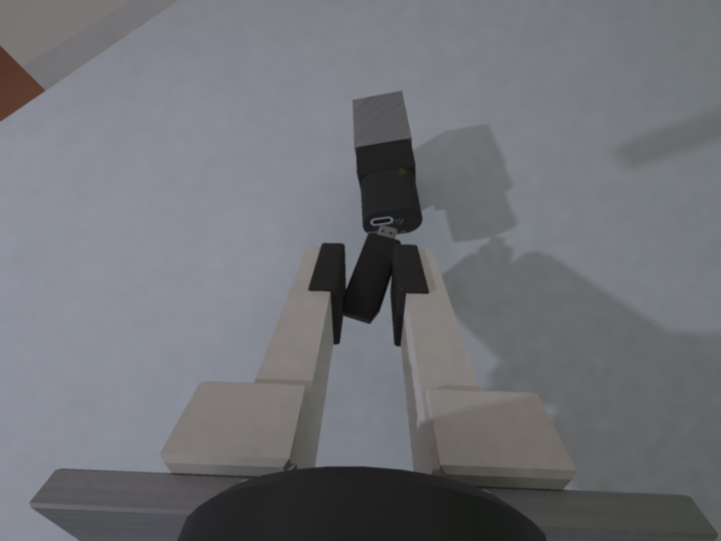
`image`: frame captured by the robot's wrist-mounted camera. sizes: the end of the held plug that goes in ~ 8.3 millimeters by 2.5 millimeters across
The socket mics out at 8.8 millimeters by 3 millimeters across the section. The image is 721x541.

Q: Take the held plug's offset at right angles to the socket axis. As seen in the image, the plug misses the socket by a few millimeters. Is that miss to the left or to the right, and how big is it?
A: To the right, 2.9 mm
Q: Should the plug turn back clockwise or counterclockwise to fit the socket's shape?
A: counterclockwise
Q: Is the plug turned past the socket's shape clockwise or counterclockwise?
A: clockwise
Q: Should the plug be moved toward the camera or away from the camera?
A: away from the camera
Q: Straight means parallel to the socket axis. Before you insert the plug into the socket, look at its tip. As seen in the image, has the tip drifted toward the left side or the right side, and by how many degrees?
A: The right side, 21 degrees
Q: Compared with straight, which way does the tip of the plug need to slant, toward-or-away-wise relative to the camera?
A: Away from the camera
